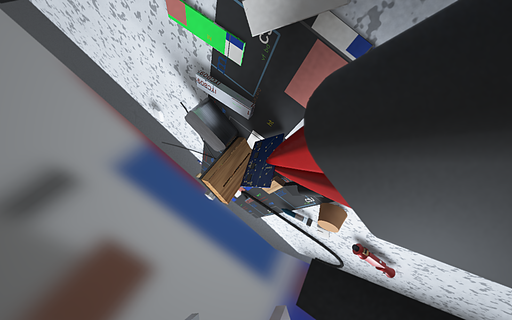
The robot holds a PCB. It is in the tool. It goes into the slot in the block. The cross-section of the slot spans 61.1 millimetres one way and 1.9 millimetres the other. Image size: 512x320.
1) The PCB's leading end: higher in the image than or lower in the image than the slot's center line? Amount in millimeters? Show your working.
Leading end at (248, 163), slot at (237, 168)
Gap along the axis ≈ 20.5 mm
Pushed straight in, it lands at (236, 161)
Its miss has a component of 6.9 px up in the image
Scale that way ≈ 0.76 px/mm
Offset = 6.9 / 0.76 = 9.1 mm
=> higher, 9.1 mm

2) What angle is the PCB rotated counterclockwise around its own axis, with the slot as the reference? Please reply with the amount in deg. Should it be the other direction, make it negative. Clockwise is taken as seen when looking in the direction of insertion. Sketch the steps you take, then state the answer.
Across its leading end, its midline runs from (240, 185) to (255, 142)
Matched to the slot, that would run from (234, 181) to (259, 147)
So it's rolled about 19° counterclockwise
=> 19

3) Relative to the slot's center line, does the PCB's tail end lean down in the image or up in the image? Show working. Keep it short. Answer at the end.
Leading end at (248, 163)
30 mm back along its center line: (264, 160)
If it were straight, that would be at (267, 166)
The difference has a component of 4.9 px up in the image
At about 0.91 px/mm, that's 4.9 / 0.91 = 5.4 mm
Its tail end leans asin(5.4 / 30) = 10° that way, so its leading end points down in the image
=> up

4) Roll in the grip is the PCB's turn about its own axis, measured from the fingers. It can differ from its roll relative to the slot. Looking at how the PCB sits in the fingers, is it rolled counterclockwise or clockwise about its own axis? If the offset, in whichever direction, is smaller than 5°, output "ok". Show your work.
Across its leading end, its midline runs from (240, 185) to (255, 142)
Square in the fingers, that would run from (234, 181) to (260, 147)
So it's rolled about 19° counterclockwise
=> counterclockwise

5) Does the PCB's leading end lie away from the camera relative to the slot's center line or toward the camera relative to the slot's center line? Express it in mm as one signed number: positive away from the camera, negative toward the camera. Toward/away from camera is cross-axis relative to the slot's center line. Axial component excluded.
-3.9

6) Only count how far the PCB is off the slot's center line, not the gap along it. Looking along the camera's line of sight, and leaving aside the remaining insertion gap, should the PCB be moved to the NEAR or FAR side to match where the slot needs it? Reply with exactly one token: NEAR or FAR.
FAR

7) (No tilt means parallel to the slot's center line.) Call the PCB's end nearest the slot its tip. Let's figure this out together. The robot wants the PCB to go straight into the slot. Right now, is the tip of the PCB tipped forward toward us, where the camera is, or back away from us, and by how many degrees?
Back away from us, 12 degrees.

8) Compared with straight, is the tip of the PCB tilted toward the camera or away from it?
The tip is tilted 12° away from the camera.

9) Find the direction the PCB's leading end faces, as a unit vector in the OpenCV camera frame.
[-0.63, 0.10, 0.77]

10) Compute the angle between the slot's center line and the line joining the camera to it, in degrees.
44°
